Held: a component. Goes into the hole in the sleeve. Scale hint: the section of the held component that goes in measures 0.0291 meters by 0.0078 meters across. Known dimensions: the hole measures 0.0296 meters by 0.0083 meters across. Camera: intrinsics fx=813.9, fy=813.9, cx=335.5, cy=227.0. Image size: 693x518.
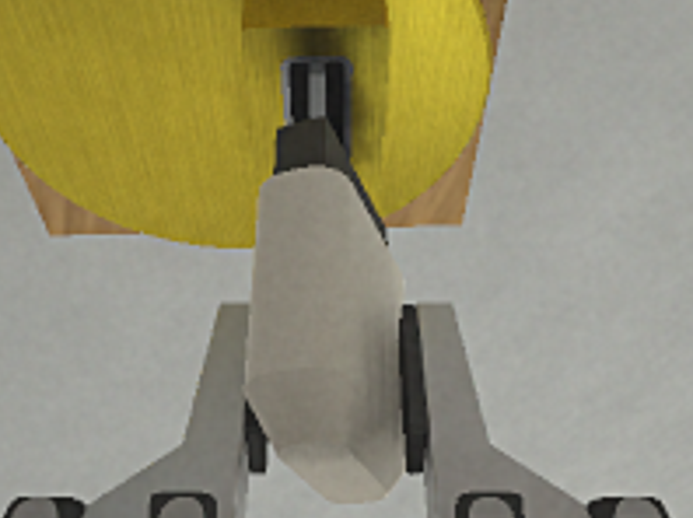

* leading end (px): x=335, y=182
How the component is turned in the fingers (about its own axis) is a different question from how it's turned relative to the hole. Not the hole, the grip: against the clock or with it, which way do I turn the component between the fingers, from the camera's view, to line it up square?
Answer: with
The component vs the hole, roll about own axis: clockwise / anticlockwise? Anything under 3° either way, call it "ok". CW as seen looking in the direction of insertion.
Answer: anticlockwise
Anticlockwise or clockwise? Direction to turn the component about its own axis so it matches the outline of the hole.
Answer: clockwise
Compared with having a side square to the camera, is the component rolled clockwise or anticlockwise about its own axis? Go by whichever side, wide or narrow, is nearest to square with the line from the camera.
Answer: anticlockwise
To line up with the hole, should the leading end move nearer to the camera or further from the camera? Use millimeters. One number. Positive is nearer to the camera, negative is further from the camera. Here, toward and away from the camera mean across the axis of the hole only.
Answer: 1.7
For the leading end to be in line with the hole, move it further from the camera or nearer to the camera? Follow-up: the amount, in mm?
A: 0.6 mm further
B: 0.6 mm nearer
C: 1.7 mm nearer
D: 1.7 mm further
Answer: C
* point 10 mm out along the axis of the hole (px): x=319, y=180
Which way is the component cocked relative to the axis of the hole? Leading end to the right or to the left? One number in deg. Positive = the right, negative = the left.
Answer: 1.9
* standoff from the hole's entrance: 9.1 mm
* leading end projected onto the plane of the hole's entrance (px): x=333, y=140
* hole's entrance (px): x=318, y=133
